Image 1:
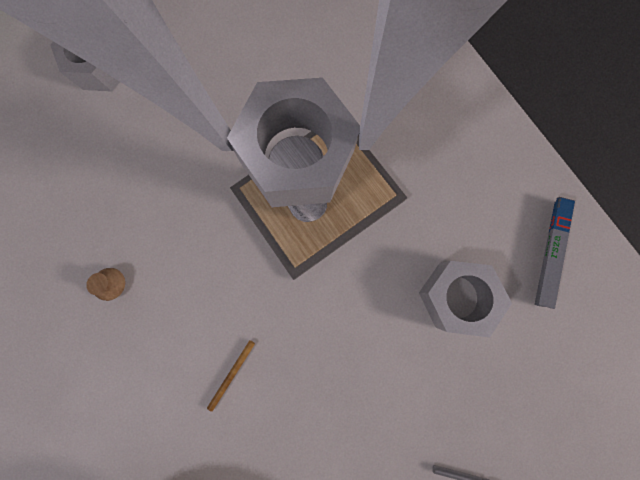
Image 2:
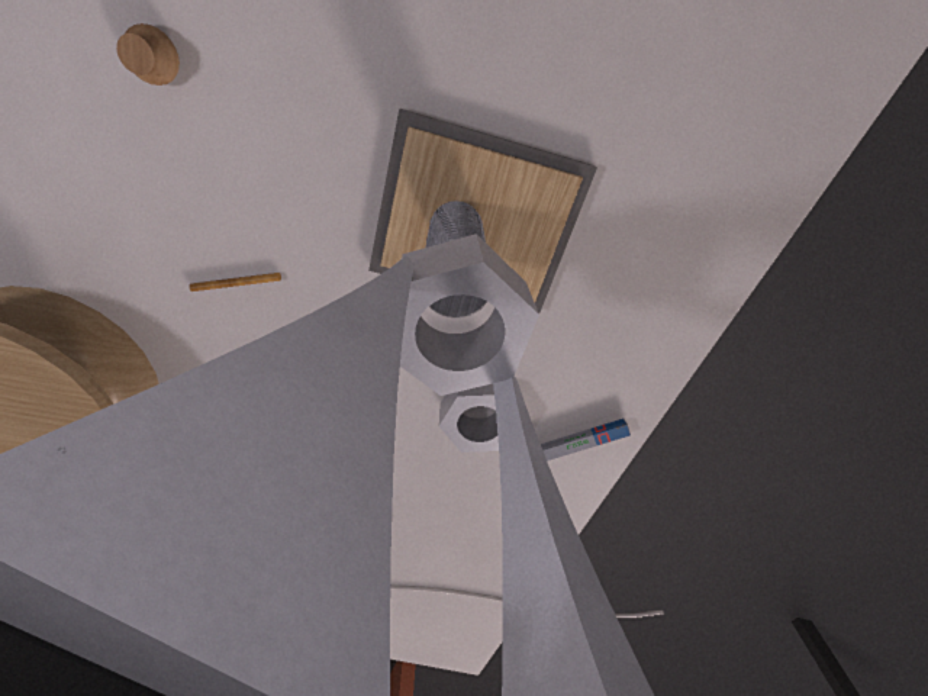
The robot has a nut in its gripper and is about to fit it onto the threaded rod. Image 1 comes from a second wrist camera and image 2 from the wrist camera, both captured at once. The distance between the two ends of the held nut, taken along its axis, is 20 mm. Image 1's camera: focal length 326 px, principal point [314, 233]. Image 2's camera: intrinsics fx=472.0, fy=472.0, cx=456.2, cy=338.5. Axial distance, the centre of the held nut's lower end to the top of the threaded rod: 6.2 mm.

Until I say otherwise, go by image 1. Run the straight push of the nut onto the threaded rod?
No. Tilt the nut's rear end 4° to the left, pivoting on its leading end. Shift the nut 1.0 mm to the left and 1.3 mm away from the viewer. Then slide it straight on.
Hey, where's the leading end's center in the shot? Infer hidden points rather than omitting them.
[296, 157]
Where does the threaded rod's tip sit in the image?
[295, 161]
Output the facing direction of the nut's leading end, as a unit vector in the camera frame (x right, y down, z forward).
[-0.02, 0.16, 0.99]
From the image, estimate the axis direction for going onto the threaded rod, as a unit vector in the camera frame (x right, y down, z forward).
[0.06, 0.16, 0.99]
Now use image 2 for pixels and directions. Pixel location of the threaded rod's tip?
[455, 287]
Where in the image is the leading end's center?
[456, 300]
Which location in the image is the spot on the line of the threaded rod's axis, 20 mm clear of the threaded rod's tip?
[455, 315]
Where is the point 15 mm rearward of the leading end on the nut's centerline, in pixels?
[459, 324]
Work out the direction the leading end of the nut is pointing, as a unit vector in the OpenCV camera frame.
[-0.05, -0.54, 0.84]
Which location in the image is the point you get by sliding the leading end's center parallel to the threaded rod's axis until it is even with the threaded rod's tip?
[456, 291]
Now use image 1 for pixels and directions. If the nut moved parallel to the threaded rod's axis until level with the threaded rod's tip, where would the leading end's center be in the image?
[298, 163]
